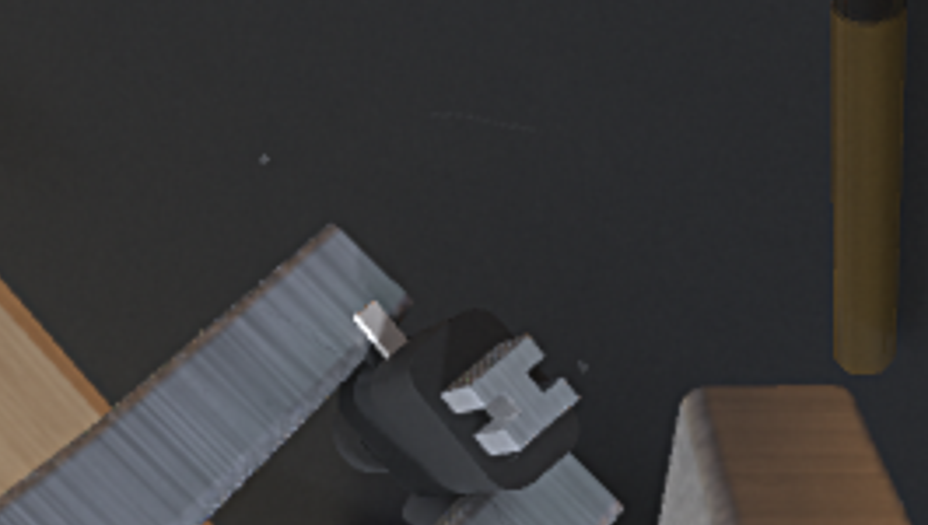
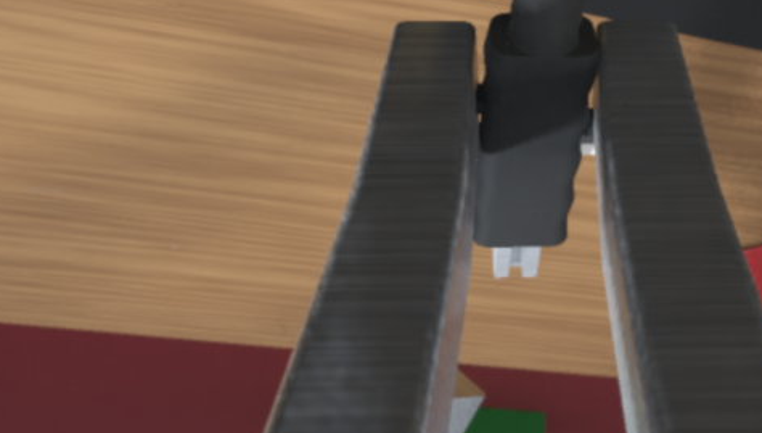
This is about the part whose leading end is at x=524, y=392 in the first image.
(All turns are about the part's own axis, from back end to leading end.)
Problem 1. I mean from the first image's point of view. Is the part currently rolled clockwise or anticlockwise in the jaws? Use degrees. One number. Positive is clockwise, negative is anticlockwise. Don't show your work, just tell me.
5.1

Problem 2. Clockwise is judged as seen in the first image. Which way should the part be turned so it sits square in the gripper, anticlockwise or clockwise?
anticlockwise

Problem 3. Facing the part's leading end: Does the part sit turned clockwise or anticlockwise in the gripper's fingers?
clockwise
